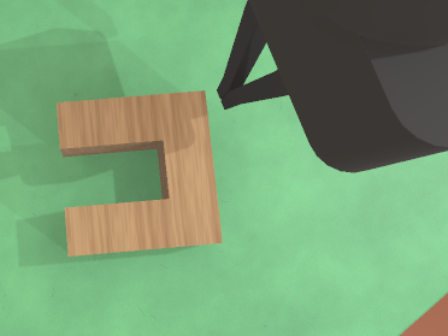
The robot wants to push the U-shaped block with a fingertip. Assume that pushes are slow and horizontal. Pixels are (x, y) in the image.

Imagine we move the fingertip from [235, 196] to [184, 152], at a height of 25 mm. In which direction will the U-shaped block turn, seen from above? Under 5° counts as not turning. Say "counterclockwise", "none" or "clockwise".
counterclockwise
